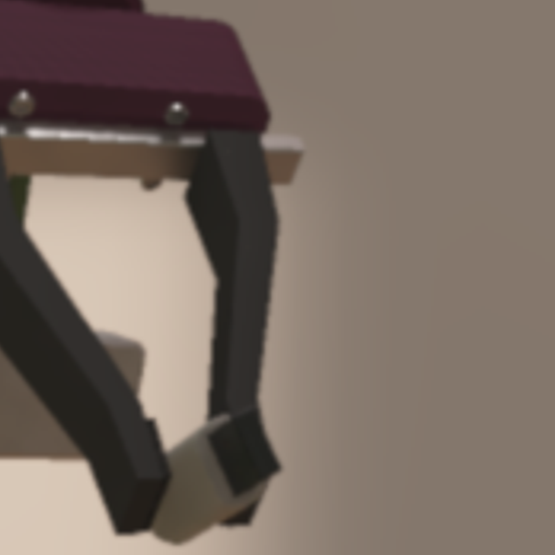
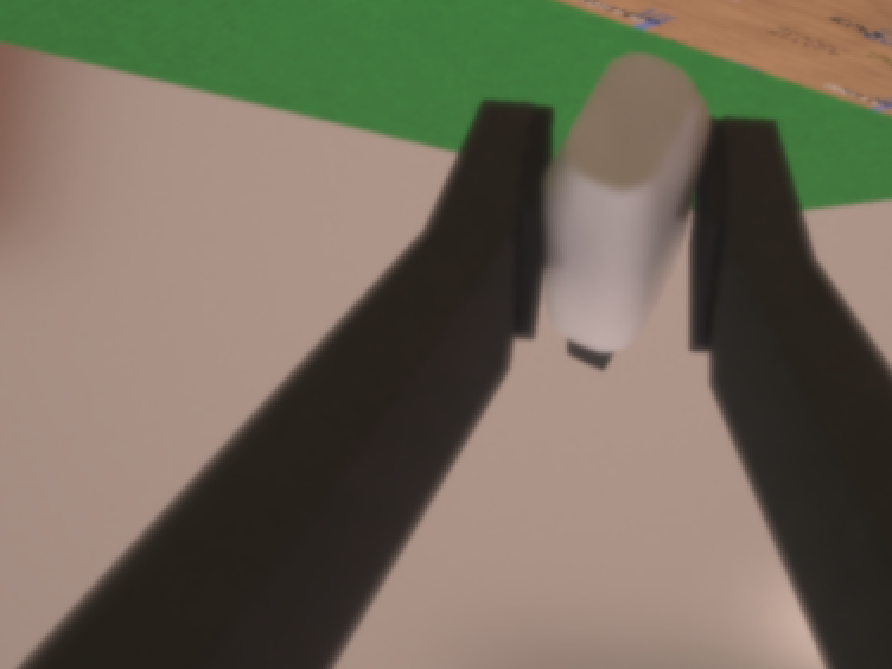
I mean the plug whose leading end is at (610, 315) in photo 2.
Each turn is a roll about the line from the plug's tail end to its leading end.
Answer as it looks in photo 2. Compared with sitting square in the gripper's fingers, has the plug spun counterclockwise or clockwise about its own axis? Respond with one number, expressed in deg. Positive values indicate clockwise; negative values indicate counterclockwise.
22
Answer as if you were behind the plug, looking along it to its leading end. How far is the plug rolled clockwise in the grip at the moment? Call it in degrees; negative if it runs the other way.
22
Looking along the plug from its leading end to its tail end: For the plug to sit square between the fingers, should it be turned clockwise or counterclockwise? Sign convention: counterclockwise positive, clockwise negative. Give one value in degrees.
-22
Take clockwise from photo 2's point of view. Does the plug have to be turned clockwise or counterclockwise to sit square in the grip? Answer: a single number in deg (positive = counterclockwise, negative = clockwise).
22
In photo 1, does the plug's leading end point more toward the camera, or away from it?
toward
